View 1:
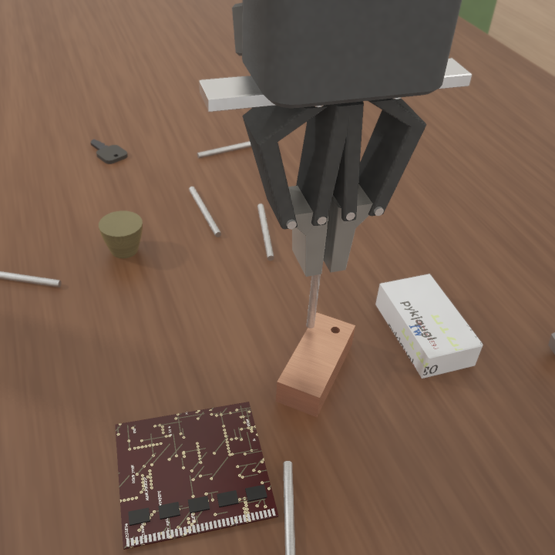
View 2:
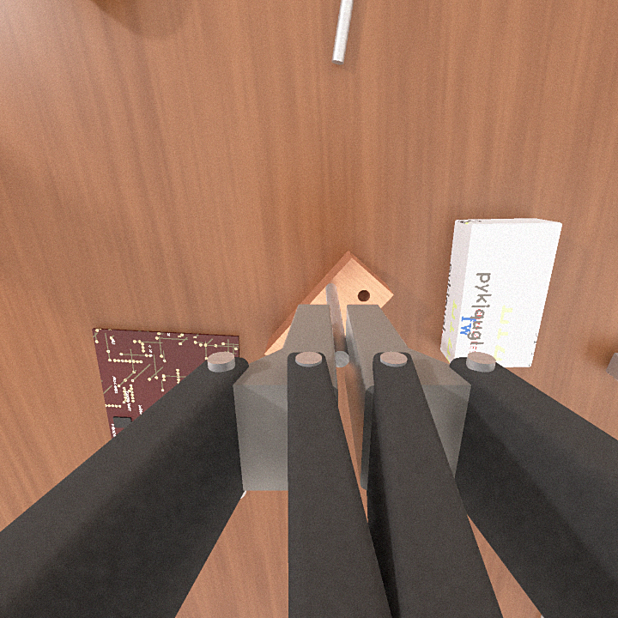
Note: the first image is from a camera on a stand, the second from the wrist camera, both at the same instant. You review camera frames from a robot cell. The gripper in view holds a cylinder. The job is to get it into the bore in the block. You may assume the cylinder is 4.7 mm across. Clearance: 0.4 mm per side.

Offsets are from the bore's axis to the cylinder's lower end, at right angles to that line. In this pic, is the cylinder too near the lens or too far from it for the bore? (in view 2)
Too near

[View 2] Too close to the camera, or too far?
Too close.

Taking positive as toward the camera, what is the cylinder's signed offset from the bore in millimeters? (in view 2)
+8 mm

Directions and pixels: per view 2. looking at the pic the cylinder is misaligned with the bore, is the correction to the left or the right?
to the right
